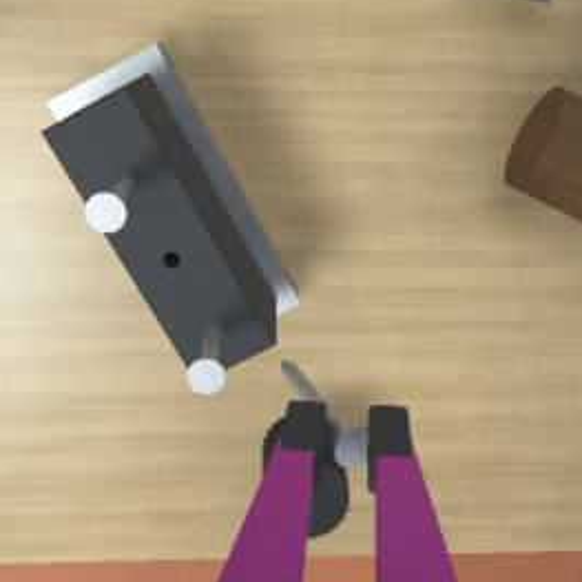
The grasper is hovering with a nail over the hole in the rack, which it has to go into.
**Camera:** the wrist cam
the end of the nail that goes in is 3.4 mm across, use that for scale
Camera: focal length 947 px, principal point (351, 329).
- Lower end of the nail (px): (281, 361)
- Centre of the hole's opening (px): (171, 260)
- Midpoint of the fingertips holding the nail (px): (347, 420)
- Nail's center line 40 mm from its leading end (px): (353, 446)
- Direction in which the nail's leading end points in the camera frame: [-0.37, -0.34, 0.87]
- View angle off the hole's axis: 16°
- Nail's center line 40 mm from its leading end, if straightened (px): (284, 447)
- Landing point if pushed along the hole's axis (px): (281, 332)

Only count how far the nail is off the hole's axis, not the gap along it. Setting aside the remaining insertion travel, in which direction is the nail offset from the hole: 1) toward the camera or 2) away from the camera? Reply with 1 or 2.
2

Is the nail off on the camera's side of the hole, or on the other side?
the other side

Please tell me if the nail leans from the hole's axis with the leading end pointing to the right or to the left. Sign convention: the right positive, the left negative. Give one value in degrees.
-17

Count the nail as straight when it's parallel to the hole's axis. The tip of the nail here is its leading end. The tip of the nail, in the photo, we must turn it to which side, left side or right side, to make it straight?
right
